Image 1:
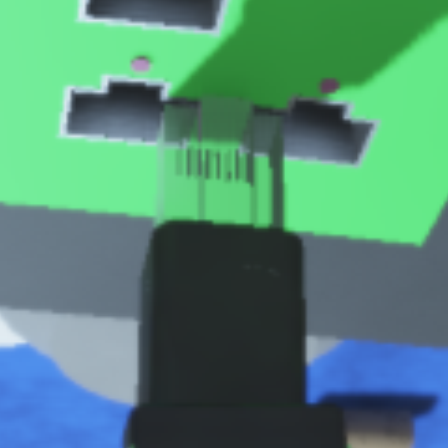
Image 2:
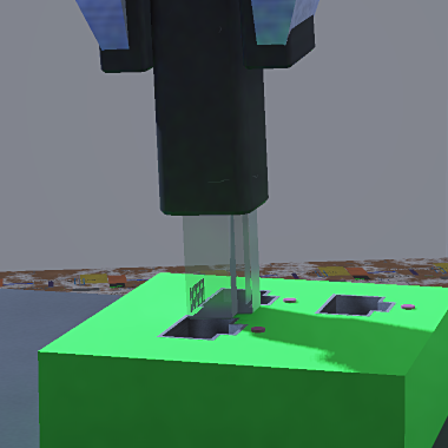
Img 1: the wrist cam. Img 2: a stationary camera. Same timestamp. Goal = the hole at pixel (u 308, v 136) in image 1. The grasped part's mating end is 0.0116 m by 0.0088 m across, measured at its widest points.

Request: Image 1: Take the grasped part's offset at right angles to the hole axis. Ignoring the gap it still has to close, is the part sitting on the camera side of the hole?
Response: Yes
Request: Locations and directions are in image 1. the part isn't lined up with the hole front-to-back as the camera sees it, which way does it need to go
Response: back, away from the camera
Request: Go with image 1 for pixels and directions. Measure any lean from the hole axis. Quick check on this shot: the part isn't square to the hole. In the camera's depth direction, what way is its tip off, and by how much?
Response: Toward the camera, 2°
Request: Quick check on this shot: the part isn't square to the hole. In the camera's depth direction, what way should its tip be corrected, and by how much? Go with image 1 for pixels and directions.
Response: Away from the camera, 2°
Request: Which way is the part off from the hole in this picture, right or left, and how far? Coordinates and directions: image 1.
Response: Left, 9.0 mm
